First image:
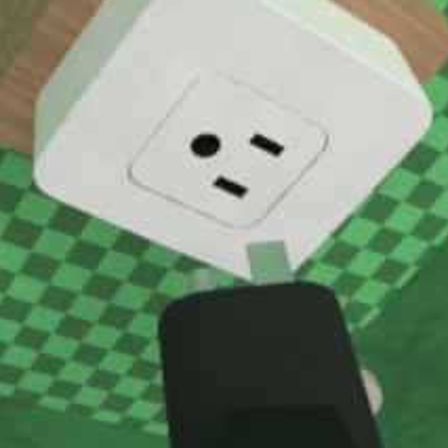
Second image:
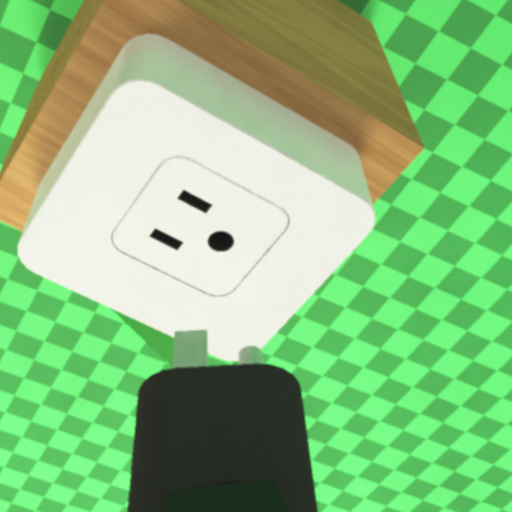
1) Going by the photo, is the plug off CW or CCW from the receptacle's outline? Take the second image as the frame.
It's off 37° CCW.

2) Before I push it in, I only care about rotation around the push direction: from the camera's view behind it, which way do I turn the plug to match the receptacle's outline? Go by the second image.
Clockwise

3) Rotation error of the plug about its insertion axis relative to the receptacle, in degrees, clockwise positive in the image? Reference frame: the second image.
-37

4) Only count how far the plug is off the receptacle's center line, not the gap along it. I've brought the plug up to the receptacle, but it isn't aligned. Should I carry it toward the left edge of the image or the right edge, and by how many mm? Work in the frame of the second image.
The left edge, 4.9 mm

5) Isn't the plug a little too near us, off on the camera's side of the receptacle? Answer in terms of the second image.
No

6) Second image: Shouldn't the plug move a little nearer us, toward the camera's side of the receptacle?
Yes
